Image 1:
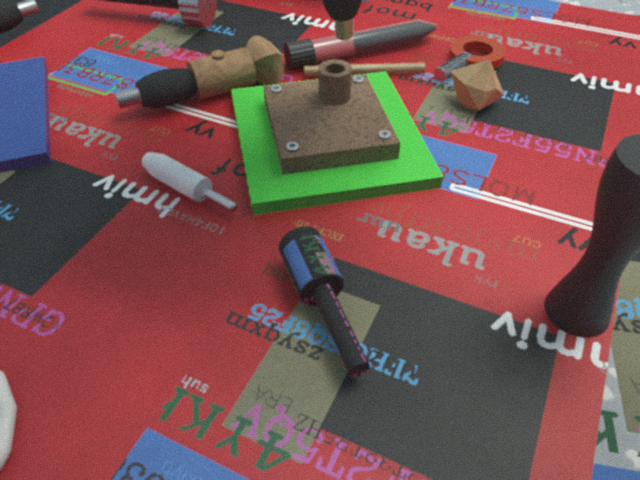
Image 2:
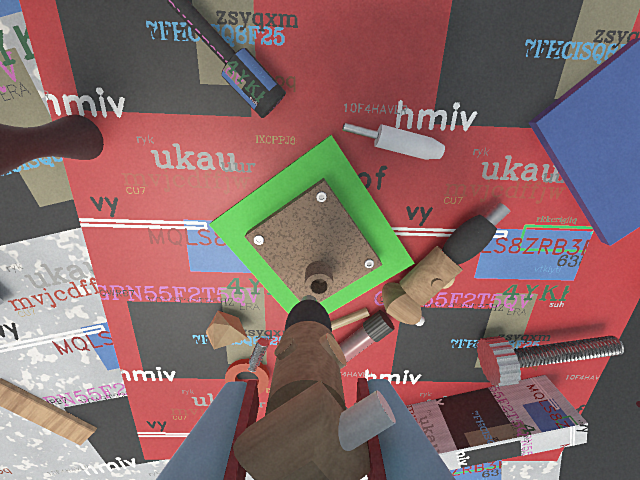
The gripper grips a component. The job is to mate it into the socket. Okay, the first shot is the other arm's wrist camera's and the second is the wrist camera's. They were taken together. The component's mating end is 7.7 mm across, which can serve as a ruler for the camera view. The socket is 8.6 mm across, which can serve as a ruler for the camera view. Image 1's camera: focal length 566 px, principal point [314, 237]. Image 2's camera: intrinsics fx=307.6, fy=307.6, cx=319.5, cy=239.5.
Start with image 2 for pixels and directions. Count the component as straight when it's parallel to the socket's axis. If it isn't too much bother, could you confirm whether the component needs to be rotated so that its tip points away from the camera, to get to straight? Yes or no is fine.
No
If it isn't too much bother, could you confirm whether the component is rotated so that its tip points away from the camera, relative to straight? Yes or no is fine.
Yes
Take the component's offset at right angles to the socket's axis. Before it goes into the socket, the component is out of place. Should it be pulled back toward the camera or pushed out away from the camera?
Pushed out
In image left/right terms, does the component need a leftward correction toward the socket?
No
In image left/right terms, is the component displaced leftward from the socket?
Yes
